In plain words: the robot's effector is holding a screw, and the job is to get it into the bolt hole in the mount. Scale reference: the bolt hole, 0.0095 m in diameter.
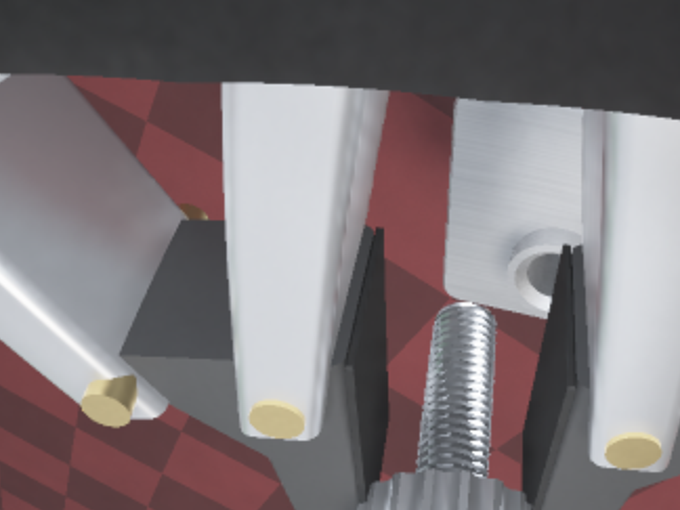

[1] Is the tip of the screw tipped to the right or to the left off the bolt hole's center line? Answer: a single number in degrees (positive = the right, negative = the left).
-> -10
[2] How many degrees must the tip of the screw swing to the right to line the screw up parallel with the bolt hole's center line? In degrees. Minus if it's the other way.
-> 10
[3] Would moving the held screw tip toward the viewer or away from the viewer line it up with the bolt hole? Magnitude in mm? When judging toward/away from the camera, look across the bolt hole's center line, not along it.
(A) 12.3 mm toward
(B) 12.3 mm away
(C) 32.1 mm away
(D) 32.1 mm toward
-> B
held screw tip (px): (465, 322)
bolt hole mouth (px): (554, 283)
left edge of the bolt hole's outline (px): (525, 274)
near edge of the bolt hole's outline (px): (561, 262)
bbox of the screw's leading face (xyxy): [435, 300, 496, 342]
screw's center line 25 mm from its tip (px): (450, 492)
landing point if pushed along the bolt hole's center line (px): (507, 206)
